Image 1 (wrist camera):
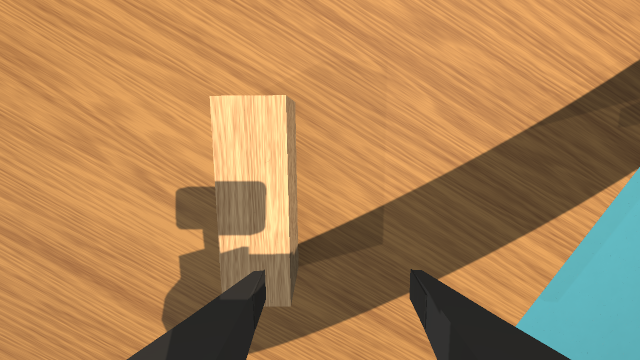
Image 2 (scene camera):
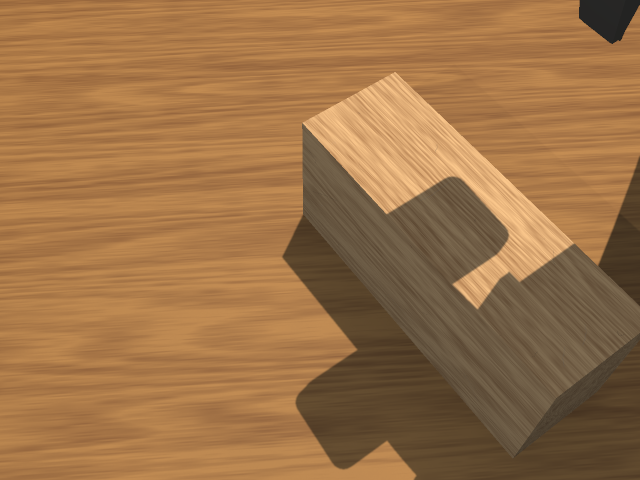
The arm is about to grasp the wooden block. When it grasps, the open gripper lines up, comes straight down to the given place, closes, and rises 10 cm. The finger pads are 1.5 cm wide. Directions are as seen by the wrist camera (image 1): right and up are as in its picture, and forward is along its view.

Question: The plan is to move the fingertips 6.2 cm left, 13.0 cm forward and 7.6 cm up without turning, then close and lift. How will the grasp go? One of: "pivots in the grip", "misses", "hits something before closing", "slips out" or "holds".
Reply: holds

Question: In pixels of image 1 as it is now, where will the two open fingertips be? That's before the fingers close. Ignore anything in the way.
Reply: (219, 151) and (298, 150)

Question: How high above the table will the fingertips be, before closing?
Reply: 4.4 cm

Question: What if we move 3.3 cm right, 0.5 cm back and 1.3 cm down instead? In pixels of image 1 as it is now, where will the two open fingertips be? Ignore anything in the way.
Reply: (334, 314) and (483, 313)

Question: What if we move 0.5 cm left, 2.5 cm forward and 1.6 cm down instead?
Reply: (263, 299) and (388, 298)

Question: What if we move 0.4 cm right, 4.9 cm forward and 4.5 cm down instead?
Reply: (284, 330) and (395, 330)

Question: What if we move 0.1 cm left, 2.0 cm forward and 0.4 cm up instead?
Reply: (268, 266) and (397, 265)

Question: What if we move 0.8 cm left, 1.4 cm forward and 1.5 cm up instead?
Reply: (254, 248) and (387, 247)

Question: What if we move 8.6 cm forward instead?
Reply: (284, 248) and (378, 247)

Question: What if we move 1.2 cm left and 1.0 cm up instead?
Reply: (240, 264) and (384, 263)
